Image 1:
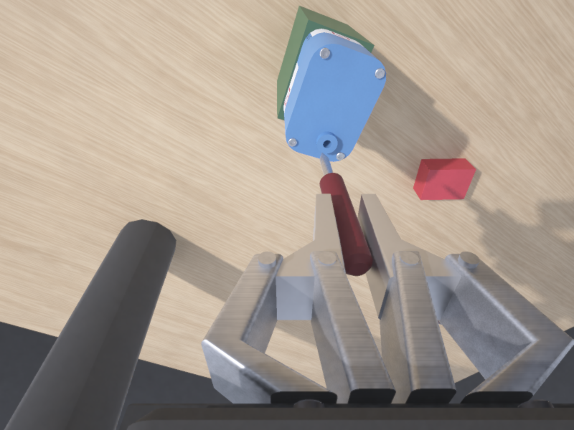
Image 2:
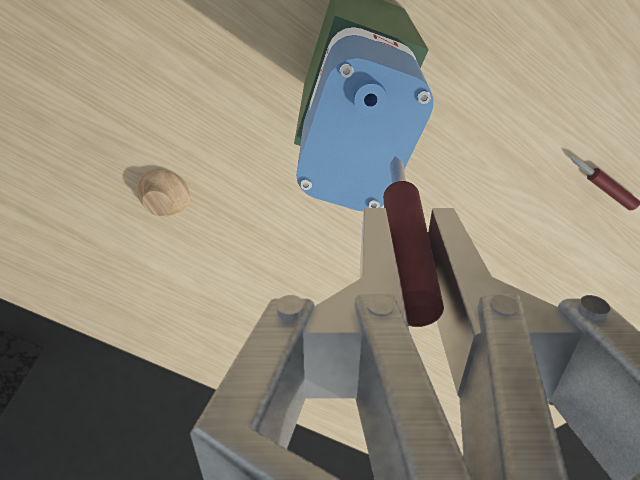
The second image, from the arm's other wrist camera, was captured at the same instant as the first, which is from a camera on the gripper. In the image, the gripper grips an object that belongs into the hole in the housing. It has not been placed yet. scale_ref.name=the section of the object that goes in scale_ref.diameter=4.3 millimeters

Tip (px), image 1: [322, 153]
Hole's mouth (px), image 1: [327, 144]
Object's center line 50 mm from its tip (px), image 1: [343, 220]
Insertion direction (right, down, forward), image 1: [-0.03, -0.61, 0.79]
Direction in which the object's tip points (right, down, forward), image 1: [-0.06, -0.63, 0.77]
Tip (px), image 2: [395, 156]
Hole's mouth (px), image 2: [370, 100]
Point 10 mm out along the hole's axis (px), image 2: [372, 110]
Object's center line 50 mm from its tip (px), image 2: [409, 248]
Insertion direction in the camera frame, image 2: [0.03, -0.59, 0.81]
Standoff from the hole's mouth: 28 mm
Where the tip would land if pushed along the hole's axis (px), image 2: [387, 123]
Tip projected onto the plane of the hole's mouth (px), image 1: [316, 129]

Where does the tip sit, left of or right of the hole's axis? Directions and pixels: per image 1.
Left

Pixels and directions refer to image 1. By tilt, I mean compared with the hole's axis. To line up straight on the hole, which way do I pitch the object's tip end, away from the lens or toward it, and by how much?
Away from the lens, 2°

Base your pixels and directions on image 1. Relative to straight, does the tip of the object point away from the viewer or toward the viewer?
toward

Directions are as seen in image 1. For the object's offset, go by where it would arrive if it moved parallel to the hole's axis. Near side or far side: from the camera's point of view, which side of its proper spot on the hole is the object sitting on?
Near side

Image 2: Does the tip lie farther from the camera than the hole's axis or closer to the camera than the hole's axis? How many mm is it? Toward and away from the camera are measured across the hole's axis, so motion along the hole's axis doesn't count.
Farther, 10 mm

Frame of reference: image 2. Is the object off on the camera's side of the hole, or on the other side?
the other side
